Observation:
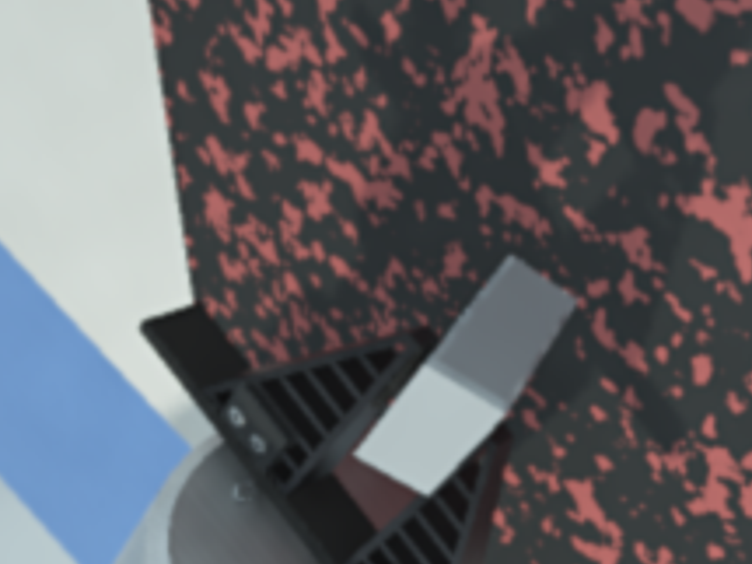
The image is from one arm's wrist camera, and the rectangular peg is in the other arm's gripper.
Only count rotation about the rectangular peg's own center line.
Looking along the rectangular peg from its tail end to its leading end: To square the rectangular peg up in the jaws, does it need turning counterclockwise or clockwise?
Counterclockwise
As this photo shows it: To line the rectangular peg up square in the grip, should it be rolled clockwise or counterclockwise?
Clockwise
